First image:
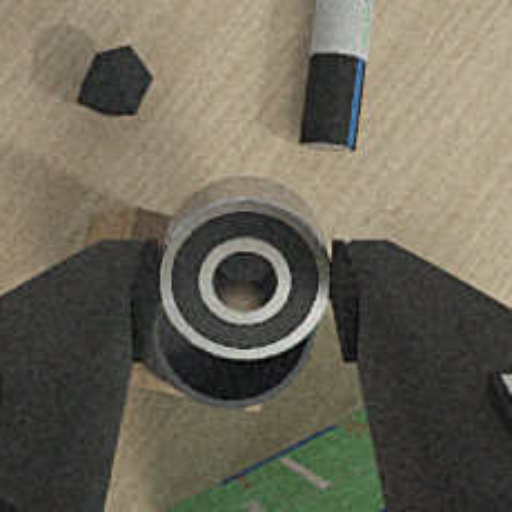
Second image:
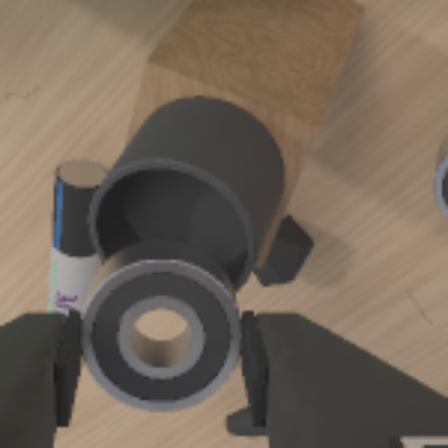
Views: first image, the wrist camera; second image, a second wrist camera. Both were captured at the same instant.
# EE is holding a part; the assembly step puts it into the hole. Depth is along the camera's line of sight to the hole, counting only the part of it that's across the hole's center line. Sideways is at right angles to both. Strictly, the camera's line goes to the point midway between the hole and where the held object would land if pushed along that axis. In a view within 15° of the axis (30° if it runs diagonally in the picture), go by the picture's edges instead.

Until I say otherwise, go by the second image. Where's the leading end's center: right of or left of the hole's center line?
right

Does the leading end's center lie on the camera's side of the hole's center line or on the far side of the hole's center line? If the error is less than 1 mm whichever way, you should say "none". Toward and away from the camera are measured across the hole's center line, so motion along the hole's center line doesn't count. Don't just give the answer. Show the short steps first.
The second image: leading end at (161, 313), hole at (170, 239)
The first image: leading end at (244, 254), hole at (235, 321)
Let g be the gap along the axis, d the offset away from the second image's camera, and s the offset to the right in the second image
s ≈ 4.3 mm
In the second image it looks 11.7 mm out along the axis: 0.6 g + 0.8 d - 0.02 s = 11.7
In the first image it looks -10.8 mm across the axis (down is positive): -1.0 d - 0.1 s = -10.8
Solving: g = 5.8 mm, d = 10.4 mm
So: far side

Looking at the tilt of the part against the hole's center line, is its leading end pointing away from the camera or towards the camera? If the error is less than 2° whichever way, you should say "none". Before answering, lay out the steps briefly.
Leading end at (161, 313)
10 mm back along its center line: (161, 334)
If it were straight, that would be at (143, 350)
The difference has a component of 18.5 px towards the camera
At about 4.52 px/mm, that's 18.5 / 4.52 = 4.1 mm
Its back end leans asin(4.1 / 10) = 24° that way, so its leading end points away from the camera
So: away
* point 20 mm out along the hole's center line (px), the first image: (274, 332)
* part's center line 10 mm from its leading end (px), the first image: (244, 276)
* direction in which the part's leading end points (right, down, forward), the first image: [0.00, -0.37, 0.93]
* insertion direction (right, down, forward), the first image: [-0.29, -0.05, 0.95]
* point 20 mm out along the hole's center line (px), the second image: (132, 310)
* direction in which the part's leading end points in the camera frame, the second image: [0.00, -0.37, 0.93]
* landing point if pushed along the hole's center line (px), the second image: (170, 294)
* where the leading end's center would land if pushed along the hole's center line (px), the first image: (234, 253)

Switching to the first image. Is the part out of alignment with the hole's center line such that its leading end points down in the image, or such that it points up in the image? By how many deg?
22° up

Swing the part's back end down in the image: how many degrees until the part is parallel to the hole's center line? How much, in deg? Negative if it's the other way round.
-22

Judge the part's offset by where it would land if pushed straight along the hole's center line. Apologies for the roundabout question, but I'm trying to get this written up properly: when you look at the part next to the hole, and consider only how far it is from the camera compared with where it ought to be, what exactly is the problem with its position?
It's too close to the camera

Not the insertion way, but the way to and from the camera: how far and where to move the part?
2.0 mm farther from the camera
